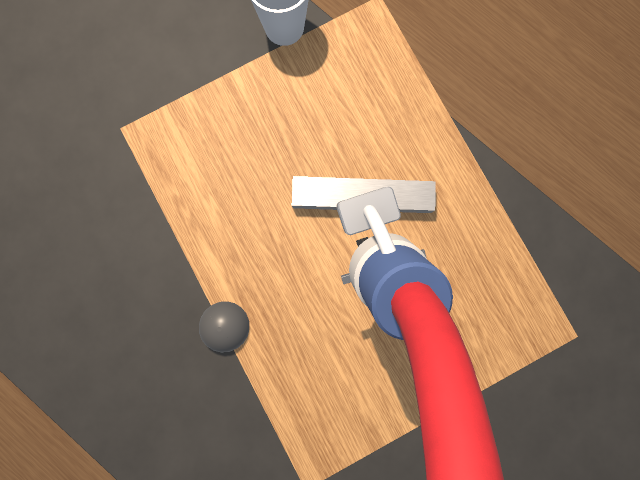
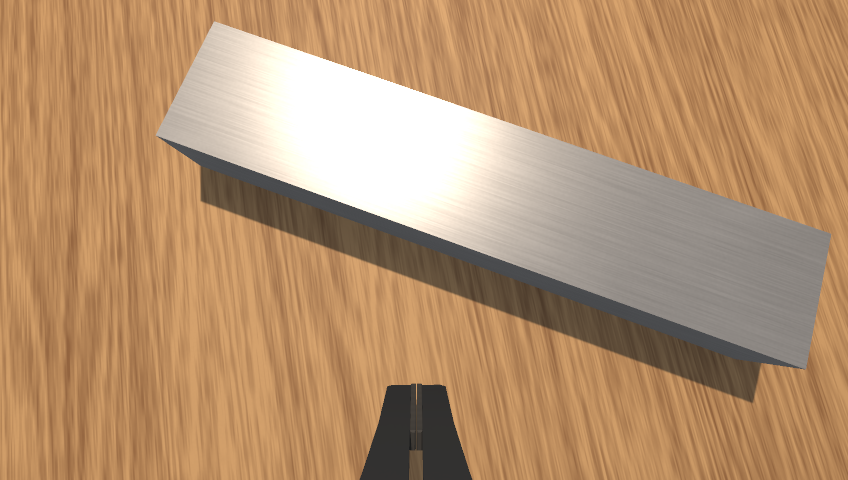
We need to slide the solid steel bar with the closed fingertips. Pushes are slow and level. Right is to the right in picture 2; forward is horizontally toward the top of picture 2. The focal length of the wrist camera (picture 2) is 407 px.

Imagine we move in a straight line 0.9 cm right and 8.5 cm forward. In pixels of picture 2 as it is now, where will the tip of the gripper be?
(444, 117)

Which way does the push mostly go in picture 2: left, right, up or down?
up

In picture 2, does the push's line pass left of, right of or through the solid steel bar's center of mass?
Left of it

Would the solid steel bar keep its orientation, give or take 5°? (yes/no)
no

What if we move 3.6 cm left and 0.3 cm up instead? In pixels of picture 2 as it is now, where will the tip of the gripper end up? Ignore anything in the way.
(287, 394)

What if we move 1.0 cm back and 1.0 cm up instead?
(416, 438)

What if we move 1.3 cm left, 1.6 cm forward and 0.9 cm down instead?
(374, 332)
